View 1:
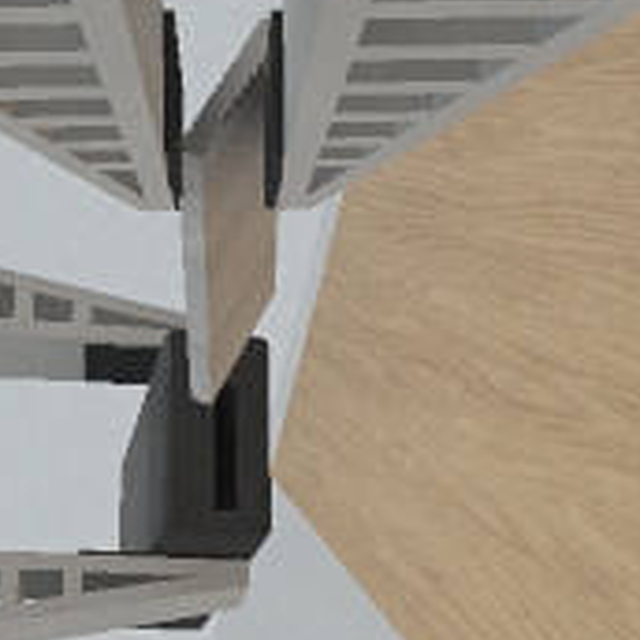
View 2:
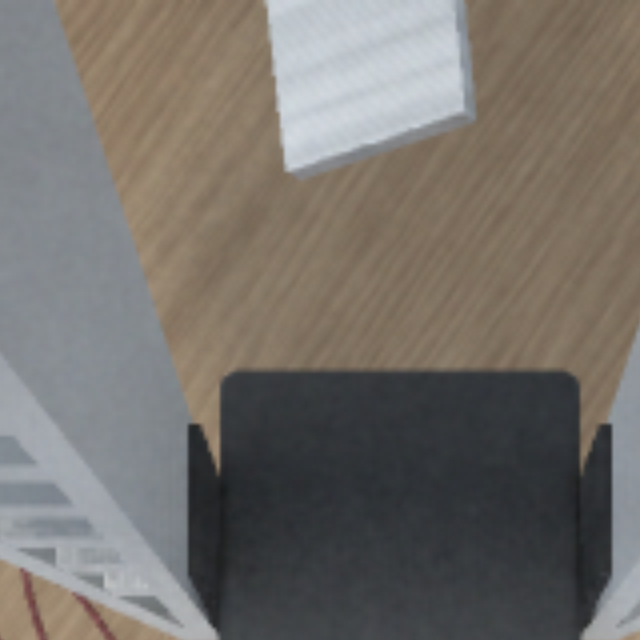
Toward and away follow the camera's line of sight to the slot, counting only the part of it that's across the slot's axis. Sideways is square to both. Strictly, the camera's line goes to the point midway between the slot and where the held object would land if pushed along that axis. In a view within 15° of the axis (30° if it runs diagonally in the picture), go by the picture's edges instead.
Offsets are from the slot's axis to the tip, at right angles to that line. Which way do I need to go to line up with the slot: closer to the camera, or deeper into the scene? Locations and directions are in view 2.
Deeper into the scene.
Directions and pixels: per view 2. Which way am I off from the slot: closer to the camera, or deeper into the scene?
Closer to the camera.
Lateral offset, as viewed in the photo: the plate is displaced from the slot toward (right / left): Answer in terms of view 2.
Left
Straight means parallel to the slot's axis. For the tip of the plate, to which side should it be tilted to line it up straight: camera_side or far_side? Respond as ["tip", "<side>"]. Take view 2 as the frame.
["tip", "camera_side"]
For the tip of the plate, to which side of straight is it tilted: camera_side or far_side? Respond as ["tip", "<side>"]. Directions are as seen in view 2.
["tip", "far_side"]
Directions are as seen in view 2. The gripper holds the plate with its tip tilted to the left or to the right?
The tip is tilted to the right.
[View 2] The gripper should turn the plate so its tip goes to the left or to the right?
So the tip goes to the left.
